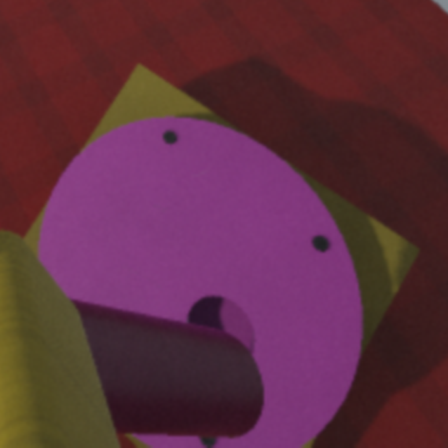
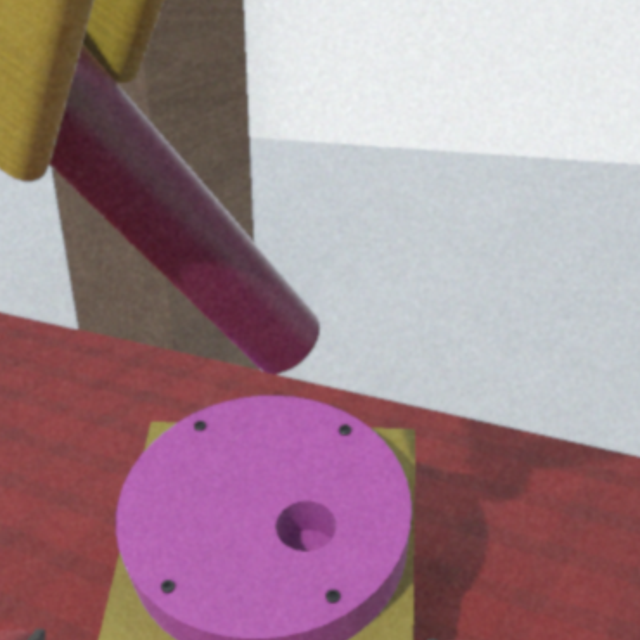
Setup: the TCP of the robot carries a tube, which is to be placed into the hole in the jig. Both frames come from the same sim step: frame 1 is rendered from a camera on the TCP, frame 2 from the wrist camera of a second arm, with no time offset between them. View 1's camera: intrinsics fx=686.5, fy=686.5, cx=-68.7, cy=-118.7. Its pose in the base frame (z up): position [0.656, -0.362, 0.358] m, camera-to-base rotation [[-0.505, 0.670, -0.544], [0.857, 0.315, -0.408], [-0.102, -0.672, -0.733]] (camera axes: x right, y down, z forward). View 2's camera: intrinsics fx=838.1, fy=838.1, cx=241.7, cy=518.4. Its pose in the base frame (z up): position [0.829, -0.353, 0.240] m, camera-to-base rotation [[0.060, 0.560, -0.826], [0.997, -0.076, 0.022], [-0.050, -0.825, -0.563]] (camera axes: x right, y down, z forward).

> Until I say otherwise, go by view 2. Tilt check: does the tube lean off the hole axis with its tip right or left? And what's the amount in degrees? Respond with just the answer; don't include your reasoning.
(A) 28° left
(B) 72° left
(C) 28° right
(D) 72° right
C
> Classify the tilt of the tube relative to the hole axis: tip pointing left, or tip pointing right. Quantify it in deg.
right, 28°
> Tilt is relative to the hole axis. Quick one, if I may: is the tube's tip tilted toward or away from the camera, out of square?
Away
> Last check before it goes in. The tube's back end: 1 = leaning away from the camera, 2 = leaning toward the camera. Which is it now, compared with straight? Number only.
2
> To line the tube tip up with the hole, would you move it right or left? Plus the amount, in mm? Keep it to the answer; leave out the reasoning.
right, 1.6 mm
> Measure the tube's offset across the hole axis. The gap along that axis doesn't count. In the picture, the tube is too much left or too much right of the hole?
Too much left
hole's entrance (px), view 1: (220, 332)
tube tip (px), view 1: (219, 381)
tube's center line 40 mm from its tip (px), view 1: (123, 369)
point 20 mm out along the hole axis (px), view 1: (221, 341)
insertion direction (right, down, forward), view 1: [0.34, 0.41, 0.84]
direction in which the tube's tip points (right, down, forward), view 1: [0.72, 0.45, 0.53]
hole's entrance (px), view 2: (305, 525)
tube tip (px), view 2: (286, 340)
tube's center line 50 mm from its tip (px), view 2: (175, 222)
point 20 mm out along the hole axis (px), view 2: (303, 493)
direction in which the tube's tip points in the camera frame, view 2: [0.56, 0.39, 0.73]
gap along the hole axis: 91.4 mm
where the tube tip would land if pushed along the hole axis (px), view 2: (301, 525)
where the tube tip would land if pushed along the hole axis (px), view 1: (215, 328)
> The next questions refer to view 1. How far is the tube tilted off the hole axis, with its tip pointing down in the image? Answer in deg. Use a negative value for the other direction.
+10
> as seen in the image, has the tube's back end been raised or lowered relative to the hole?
it's been raised.
